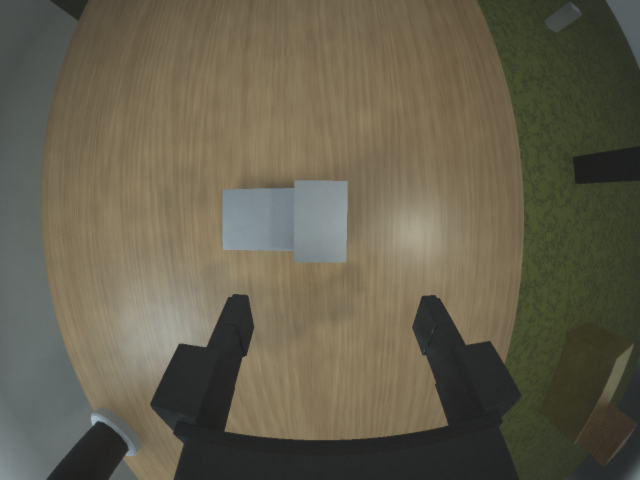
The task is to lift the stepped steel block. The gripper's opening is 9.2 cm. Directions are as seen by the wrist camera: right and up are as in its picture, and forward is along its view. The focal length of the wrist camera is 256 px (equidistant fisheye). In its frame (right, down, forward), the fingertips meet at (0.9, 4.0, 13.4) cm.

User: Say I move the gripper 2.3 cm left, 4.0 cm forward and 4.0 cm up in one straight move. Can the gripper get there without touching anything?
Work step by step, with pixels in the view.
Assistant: Path of the gripper's tip: (335, 314) to (298, 240)
Height above the table: 7.0 cm to 2.5 cm
Nothing is in the way.
Answer: Yes
